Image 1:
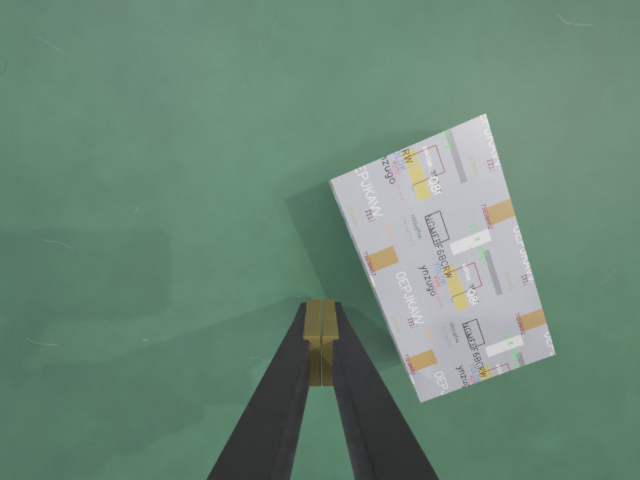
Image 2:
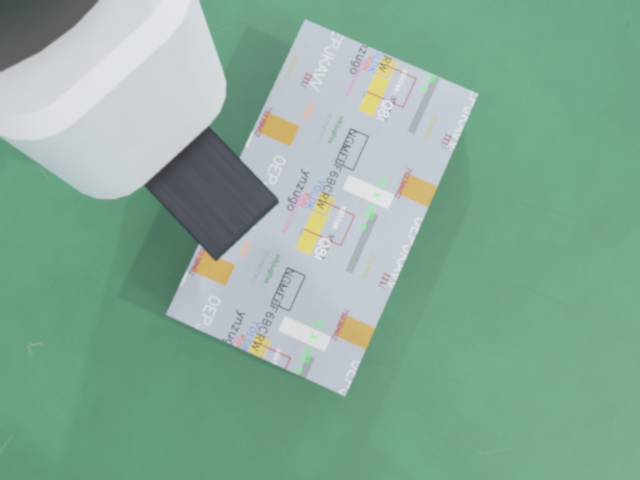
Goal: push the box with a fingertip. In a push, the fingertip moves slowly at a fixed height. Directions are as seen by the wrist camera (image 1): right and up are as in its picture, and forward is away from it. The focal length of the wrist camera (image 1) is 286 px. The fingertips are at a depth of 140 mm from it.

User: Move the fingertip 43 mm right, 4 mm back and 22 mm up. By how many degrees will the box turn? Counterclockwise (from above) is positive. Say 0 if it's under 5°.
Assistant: 0
